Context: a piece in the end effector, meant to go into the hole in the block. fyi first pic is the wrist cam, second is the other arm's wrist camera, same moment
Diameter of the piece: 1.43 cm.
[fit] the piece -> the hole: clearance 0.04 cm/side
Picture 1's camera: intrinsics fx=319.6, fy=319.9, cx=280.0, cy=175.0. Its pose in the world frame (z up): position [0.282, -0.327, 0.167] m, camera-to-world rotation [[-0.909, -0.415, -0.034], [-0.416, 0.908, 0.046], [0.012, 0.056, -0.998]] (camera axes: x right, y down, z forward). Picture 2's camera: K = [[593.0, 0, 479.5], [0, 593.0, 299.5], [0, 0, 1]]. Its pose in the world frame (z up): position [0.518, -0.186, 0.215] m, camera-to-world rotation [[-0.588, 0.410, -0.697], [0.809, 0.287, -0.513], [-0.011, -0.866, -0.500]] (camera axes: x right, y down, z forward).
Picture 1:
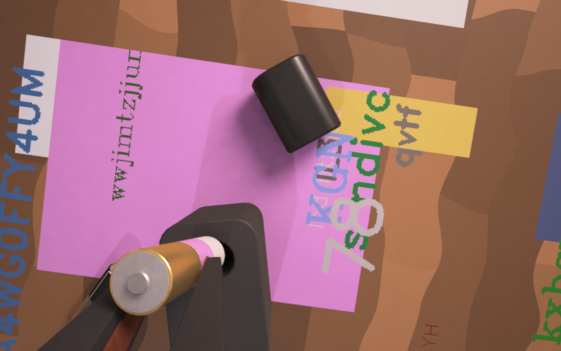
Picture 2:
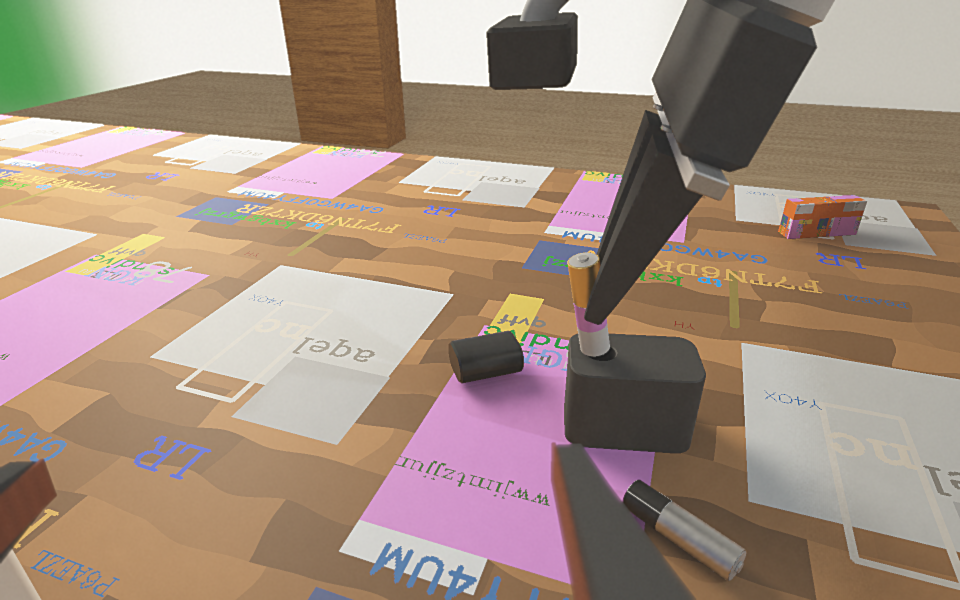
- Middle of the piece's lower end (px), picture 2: (595, 347)
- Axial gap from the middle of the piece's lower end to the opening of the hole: 4 mm
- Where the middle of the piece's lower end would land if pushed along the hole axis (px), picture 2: (594, 353)
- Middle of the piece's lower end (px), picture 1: (206, 255)
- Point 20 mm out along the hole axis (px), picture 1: (202, 280)
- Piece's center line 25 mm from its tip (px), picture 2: (589, 305)
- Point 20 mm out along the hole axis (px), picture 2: (604, 317)

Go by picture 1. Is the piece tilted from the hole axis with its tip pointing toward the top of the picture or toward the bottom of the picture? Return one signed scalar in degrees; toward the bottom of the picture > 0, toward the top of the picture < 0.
11

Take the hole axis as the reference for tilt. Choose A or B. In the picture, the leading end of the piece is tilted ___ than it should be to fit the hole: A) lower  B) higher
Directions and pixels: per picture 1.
A

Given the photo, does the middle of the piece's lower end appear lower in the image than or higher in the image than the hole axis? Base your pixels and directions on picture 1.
Higher

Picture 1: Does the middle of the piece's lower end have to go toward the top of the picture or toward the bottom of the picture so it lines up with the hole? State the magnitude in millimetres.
3 mm down
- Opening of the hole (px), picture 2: (600, 351)
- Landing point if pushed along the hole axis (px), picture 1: (208, 252)

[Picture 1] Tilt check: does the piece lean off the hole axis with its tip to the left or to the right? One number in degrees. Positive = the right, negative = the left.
4
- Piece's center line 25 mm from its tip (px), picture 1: (181, 265)
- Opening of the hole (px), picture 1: (214, 260)
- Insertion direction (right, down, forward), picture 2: [0.01, 0.87, 0.50]

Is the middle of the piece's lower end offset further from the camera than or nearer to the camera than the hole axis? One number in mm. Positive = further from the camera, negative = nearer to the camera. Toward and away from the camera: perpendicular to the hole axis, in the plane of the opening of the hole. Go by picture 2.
-2

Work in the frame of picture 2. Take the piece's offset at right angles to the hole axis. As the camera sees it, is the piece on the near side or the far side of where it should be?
the near side
